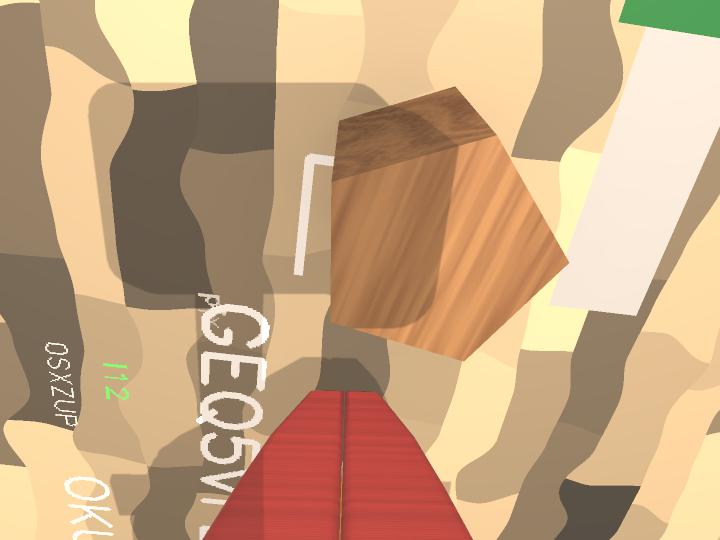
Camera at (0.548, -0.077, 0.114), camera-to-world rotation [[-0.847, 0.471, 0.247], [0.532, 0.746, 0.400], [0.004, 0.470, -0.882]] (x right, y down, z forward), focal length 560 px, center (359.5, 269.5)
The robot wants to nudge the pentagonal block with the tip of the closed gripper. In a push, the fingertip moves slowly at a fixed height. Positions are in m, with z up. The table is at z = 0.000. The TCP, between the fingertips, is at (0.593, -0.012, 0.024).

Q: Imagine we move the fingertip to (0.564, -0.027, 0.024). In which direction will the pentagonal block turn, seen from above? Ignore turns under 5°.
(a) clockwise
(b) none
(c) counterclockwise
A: c

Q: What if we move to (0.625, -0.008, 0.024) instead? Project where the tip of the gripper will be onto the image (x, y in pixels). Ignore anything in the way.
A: (233, 474)
